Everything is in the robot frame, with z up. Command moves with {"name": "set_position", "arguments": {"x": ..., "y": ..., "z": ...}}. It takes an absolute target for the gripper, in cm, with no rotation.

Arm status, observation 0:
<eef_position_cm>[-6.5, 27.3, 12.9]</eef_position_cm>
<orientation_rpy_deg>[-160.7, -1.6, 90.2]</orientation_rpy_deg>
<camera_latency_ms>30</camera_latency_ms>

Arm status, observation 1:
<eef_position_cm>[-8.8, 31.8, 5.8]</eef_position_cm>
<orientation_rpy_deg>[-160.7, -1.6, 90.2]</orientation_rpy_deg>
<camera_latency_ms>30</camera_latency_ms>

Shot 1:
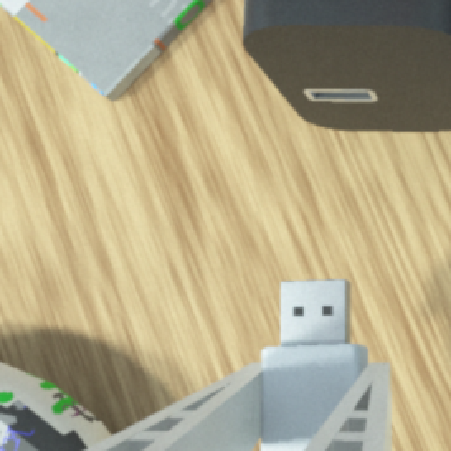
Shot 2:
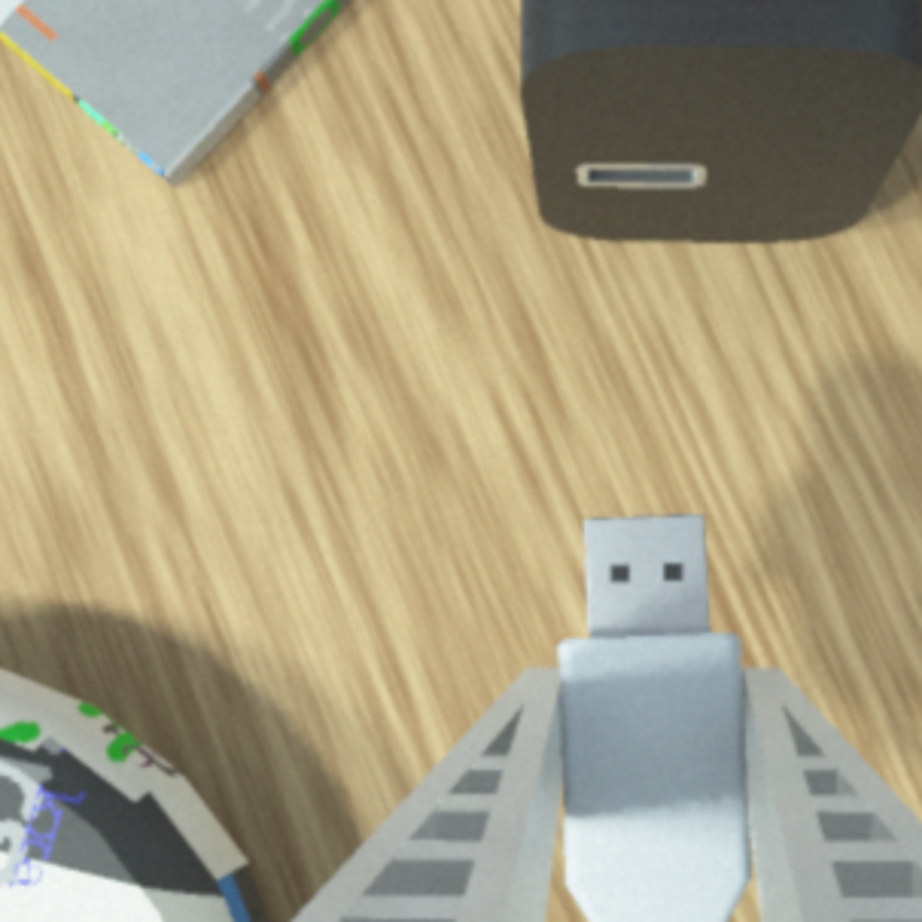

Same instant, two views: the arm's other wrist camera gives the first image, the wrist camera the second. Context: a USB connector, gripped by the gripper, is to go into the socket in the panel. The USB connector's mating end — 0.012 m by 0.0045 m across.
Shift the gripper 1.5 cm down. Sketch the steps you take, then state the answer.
Now at [-8.8, 31.8, 5.8]
Move by [0.0, 0.0, -1.5]
x: -8.8 + 0.0 = -8.8
y: 31.8 + 0.0 = 31.8
z: 5.8 - 1.5 = 4.3
=> {"name": "set_position", "arguments": {"x": -8.8, "y": 31.8, "z": 4.3}}
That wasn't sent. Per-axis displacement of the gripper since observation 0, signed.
[-2.3, 4.5, -7.1]
